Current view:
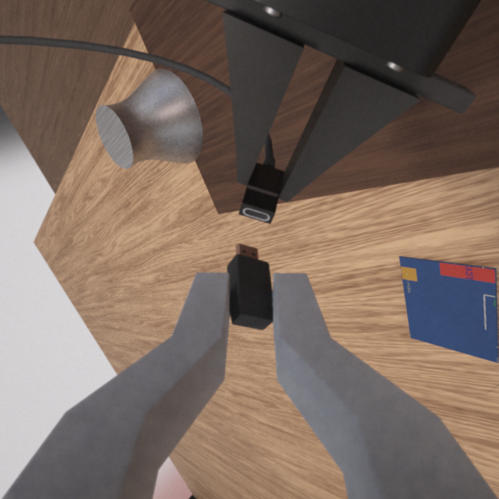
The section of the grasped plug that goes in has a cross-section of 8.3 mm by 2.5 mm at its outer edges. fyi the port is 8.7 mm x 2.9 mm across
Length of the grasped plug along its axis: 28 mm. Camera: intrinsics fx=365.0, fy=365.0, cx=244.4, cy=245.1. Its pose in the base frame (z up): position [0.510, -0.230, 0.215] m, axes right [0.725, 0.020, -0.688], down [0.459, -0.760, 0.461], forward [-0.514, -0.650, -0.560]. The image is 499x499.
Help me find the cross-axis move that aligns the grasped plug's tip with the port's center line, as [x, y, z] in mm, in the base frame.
[1.6, 5.0, 0.2]

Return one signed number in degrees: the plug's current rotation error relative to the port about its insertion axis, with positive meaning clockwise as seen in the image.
14.5

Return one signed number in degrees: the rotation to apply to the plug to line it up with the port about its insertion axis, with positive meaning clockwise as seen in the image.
-14.5

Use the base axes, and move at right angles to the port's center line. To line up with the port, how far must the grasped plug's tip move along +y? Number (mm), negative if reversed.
5.0

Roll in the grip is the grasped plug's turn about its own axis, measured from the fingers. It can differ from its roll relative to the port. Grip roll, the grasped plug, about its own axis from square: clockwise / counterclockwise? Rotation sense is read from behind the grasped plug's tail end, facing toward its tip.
clockwise

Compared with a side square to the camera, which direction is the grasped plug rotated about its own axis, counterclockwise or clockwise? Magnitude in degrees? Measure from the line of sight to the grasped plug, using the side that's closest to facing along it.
clockwise, 30.1 degrees

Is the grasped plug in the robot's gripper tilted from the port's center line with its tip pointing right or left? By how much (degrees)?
left, 14.5 degrees

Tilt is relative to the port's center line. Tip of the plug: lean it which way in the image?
Right

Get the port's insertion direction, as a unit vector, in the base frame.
[-0.52, 0.20, -0.83]

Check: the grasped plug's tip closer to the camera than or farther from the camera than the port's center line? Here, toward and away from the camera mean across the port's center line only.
farther

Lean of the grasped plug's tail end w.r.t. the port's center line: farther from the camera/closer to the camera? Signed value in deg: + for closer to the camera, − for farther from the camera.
4.1

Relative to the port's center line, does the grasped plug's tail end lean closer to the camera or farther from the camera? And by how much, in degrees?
closer, 4.1 degrees

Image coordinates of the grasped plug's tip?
[246, 247]

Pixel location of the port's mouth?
[256, 214]

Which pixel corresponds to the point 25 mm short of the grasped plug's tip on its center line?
[251, 312]

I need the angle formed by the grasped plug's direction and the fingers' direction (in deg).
22.5 degrees

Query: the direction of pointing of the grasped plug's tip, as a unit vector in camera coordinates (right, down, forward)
[-0.06, -0.77, 0.64]

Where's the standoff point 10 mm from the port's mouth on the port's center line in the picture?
[250, 236]

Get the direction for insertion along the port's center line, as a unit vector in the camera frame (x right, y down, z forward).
[0.20, -0.77, 0.60]

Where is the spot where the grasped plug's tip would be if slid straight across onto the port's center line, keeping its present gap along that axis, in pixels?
[250, 238]

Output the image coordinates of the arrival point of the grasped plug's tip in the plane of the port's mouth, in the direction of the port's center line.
[252, 223]

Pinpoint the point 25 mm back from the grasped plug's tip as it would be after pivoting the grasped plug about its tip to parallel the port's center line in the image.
[229, 312]
